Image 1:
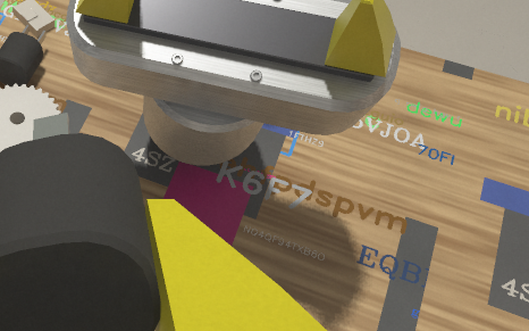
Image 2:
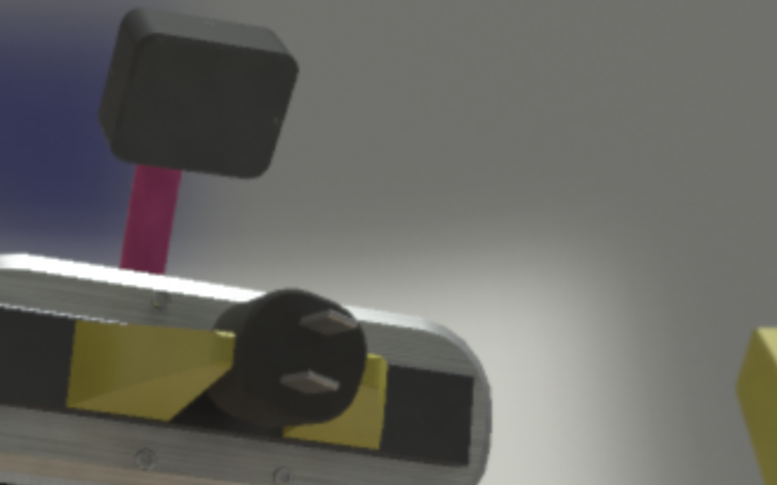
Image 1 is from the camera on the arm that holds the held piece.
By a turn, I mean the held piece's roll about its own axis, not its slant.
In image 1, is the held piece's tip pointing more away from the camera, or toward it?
Away
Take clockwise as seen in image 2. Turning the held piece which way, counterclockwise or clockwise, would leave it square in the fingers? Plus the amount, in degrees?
Counterclockwise, 13°
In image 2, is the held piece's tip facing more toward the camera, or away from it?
Toward
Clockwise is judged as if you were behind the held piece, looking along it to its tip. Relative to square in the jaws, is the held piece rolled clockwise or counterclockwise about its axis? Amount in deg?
Counterclockwise, 13°
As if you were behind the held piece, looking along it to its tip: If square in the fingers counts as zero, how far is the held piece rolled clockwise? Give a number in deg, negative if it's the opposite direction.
-13
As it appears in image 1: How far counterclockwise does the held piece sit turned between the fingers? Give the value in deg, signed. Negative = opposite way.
+13
